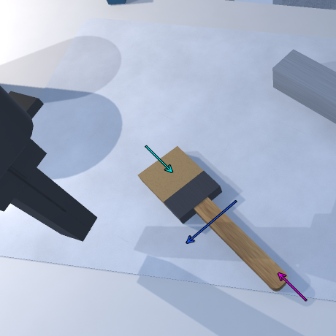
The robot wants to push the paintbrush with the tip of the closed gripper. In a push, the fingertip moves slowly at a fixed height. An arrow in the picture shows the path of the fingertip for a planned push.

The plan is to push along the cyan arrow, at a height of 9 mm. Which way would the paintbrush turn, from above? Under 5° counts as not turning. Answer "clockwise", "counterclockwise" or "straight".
straight
